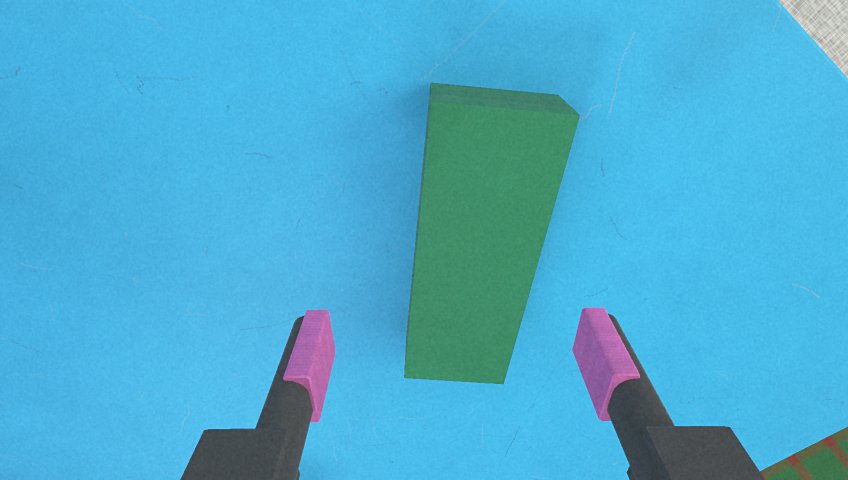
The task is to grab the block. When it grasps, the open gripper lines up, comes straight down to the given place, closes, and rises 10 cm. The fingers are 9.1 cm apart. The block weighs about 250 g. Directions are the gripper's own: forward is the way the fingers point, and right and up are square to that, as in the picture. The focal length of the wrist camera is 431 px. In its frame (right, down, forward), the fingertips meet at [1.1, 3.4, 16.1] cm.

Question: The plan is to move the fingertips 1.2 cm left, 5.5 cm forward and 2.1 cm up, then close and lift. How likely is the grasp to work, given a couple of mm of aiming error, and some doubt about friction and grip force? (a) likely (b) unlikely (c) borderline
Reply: b

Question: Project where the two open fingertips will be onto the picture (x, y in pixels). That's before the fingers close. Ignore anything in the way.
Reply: [321, 212] and [520, 210]

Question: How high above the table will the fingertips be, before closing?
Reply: 2.1 cm
